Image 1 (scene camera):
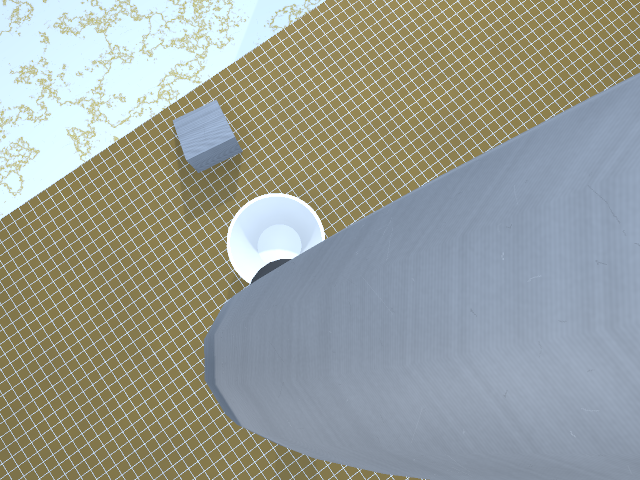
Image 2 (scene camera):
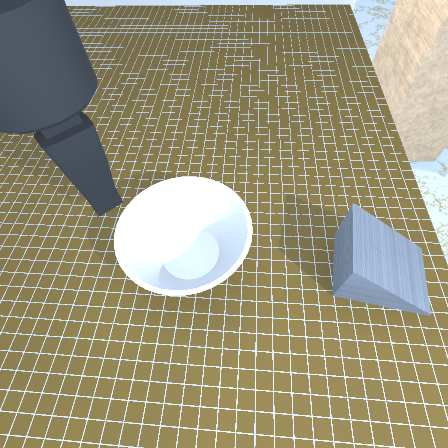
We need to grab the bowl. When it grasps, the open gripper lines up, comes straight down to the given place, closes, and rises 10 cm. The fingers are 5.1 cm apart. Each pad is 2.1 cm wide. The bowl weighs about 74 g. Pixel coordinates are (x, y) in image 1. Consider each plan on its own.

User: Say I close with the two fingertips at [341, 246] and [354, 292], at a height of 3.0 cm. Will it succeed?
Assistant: No

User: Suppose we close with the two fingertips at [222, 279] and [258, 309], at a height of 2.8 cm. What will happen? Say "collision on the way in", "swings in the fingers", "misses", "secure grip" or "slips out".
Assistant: misses
